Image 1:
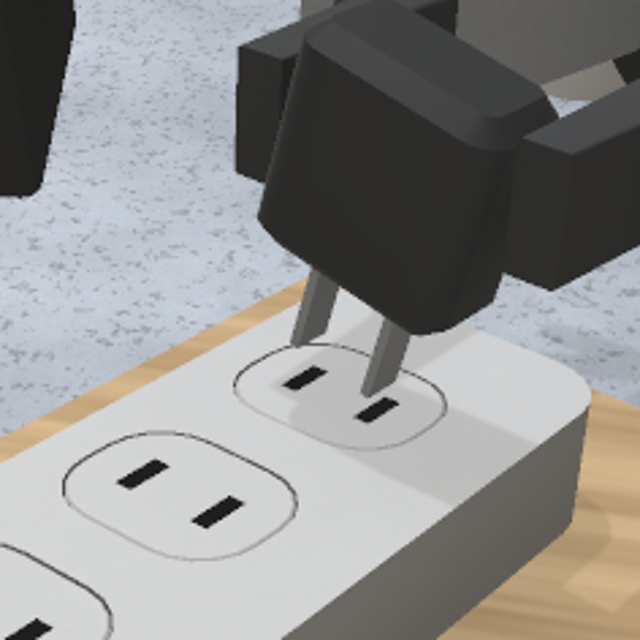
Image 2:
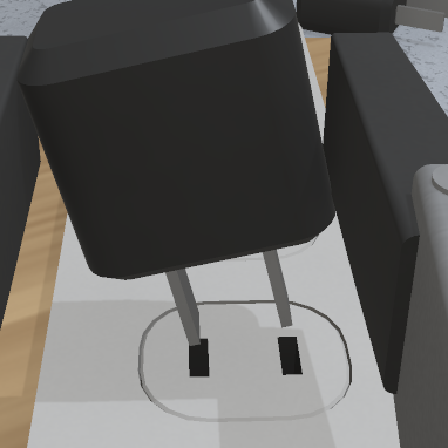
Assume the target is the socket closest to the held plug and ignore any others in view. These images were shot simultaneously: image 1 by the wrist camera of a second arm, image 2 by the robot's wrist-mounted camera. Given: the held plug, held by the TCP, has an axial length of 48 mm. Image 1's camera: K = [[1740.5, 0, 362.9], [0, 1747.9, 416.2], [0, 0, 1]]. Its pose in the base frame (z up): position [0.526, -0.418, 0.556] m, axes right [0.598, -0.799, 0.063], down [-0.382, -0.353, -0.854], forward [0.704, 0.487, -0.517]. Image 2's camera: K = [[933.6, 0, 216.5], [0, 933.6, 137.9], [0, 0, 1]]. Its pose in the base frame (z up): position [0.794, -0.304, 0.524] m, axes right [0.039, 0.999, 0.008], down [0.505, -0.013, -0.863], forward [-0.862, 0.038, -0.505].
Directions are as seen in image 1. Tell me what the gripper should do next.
Swing the held plug's back end 11.0 deg left and 7.7 deg away from the camera, pivoting on its bottom. Move the held plug 1.2 mm away from the camera. Then guide it straight in.

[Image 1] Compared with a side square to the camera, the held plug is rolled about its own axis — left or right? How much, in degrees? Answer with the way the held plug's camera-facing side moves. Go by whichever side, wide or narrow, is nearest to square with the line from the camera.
28.1 deg left

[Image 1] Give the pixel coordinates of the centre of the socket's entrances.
[340, 394]

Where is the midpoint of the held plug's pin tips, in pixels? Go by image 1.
[341, 364]

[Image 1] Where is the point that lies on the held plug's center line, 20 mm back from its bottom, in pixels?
[378, 246]

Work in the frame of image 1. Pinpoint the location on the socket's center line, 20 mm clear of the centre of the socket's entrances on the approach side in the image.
[348, 264]

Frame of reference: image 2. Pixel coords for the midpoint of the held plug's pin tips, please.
[240, 321]

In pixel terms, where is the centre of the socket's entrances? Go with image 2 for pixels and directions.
[244, 356]

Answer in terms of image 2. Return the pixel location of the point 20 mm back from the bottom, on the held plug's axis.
[206, 205]

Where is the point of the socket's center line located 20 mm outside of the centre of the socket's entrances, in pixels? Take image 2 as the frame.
[247, 240]

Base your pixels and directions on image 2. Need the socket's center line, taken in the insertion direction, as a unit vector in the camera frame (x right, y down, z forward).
[-0.01, 0.86, 0.51]

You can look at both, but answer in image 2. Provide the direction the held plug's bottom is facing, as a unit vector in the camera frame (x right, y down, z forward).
[0.22, 0.83, 0.50]

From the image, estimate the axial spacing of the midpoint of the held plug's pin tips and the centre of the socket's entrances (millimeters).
5.4

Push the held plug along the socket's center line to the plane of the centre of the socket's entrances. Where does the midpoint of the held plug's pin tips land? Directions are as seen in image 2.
[239, 351]

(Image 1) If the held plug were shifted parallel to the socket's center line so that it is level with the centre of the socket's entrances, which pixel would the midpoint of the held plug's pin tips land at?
[339, 398]
